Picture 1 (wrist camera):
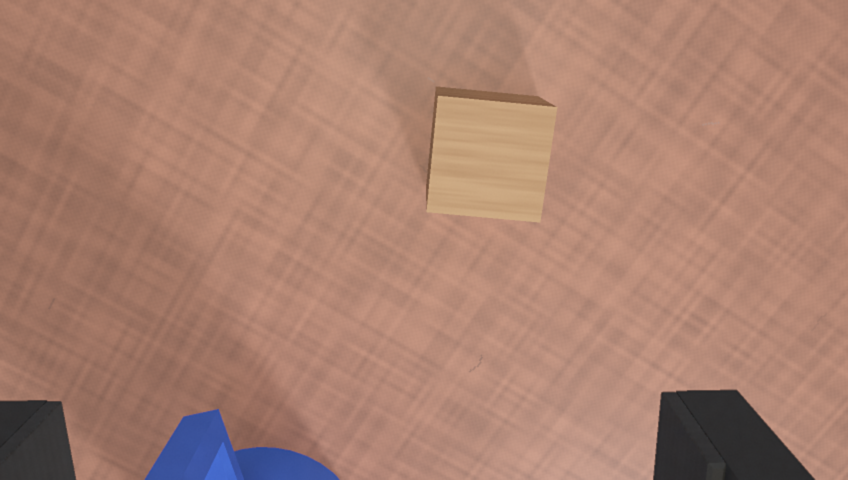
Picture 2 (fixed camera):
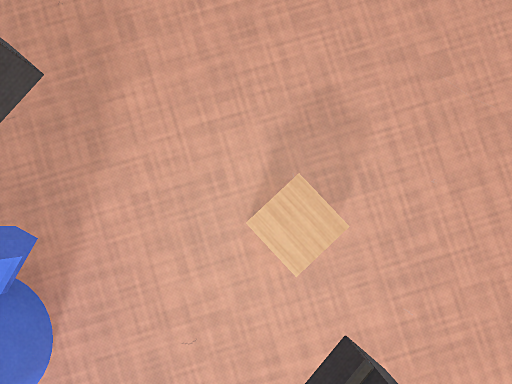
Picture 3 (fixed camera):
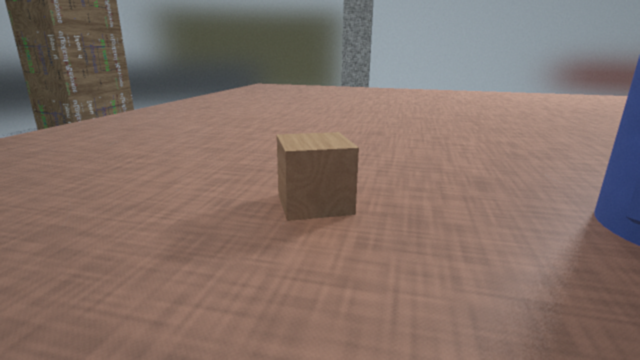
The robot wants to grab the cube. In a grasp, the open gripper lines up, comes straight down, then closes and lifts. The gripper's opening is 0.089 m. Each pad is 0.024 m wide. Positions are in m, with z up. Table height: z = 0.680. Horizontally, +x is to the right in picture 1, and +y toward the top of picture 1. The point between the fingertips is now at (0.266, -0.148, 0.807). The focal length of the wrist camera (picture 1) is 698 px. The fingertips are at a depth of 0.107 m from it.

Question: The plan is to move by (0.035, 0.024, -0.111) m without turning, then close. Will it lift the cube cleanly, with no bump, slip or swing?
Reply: Yes
